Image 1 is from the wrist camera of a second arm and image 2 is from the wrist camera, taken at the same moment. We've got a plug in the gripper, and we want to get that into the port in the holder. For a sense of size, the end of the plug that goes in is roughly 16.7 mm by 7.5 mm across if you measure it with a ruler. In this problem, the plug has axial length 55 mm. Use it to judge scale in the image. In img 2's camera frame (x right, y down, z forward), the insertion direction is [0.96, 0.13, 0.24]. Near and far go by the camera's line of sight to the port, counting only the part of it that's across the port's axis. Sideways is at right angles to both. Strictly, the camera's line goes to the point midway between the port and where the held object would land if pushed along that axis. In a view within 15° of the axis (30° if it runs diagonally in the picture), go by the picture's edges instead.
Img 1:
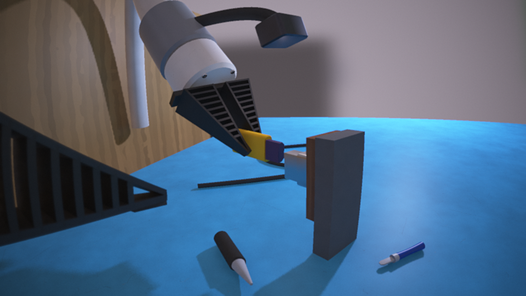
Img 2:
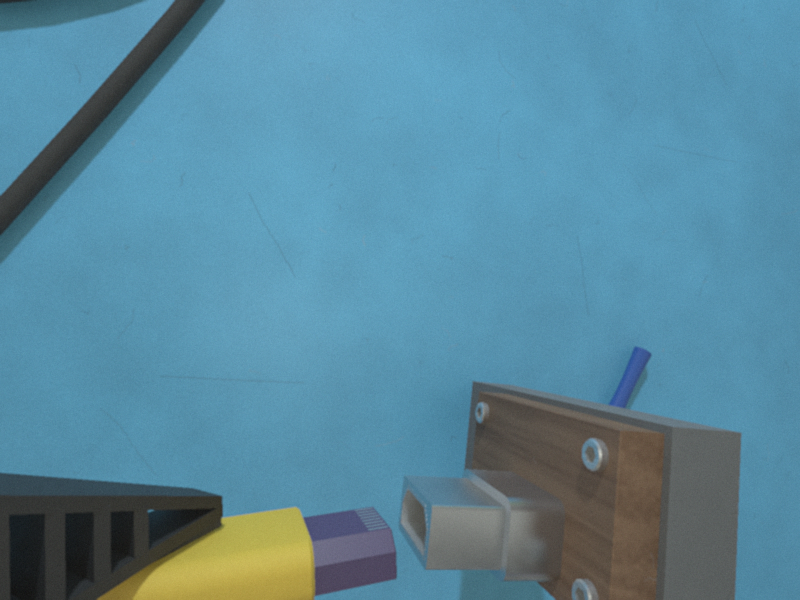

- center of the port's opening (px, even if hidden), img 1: (289, 164)
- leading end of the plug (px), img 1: (281, 152)
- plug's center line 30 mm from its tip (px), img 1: (254, 145)
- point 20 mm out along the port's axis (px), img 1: (273, 159)
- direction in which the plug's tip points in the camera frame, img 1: [0.74, 0.19, -0.65]
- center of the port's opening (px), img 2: (413, 517)
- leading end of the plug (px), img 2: (382, 537)
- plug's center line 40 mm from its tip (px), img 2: (143, 579)
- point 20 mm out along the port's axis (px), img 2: (317, 515)
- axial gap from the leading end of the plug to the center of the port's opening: 8.4 mm
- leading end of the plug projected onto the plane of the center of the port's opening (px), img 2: (425, 537)
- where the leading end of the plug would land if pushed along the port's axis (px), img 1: (288, 154)
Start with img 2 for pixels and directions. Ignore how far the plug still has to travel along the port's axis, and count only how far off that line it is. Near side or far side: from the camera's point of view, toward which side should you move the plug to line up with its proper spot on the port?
Far side
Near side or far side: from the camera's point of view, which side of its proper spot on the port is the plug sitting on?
Near side
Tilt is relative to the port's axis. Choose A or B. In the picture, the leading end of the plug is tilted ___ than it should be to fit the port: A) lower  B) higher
B
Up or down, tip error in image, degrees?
Up 10°
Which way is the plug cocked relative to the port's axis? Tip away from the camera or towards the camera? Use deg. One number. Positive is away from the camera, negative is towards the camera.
1
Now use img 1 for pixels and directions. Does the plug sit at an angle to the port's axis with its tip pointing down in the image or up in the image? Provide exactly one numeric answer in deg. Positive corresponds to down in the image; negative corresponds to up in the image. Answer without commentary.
1
